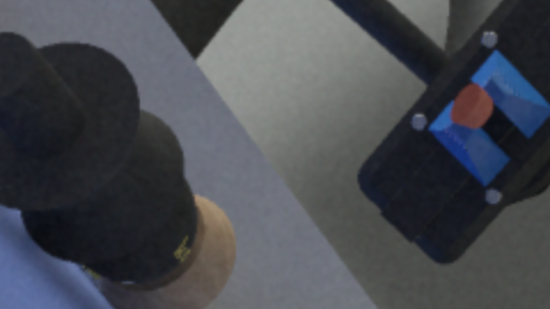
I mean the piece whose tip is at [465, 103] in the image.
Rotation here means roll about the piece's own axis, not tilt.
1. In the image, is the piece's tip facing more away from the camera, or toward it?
toward
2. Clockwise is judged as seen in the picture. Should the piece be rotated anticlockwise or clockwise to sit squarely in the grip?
clockwise
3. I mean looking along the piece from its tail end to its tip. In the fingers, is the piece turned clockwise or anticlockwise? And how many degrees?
clockwise, 7°
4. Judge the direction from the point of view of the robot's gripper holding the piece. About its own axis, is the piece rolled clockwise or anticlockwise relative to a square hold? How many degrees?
clockwise, 7°
